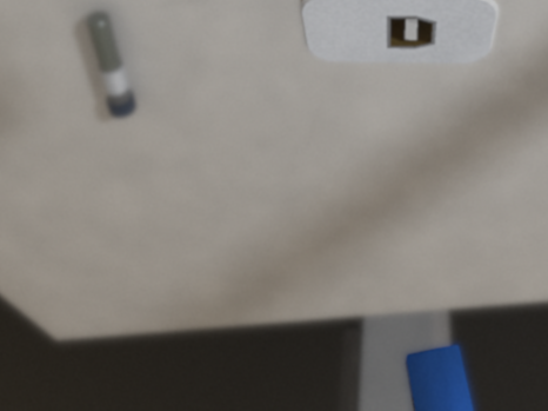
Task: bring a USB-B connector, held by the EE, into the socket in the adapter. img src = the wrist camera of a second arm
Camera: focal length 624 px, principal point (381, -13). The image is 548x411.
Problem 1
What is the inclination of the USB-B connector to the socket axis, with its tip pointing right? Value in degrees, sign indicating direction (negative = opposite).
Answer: -12
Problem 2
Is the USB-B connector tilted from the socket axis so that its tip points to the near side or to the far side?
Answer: near side
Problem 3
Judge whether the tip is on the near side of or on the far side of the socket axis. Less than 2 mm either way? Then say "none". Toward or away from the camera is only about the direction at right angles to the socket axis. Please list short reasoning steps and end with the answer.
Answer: Tip at (431, 351), socket at (411, 32)
Gap along the axis ≈ 51.7 mm
Pushed straight in, it lands at (424, 45)
Its miss has a component of 13.1 px to the far side
Scale that way ≈ 3.21 px/mm
Offset = 13.1 / 3.21 = 4.1 mm
=> far side
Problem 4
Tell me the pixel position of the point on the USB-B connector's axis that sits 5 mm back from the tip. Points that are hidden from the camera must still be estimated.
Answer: (439, 394)
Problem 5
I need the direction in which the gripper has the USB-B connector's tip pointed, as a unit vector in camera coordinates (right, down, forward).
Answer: [-0.18, -0.79, 0.58]
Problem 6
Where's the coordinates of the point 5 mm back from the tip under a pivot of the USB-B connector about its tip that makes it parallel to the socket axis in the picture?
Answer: (431, 395)
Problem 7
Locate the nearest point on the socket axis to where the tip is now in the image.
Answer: (412, 343)
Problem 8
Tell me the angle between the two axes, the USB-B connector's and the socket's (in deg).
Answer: 13°
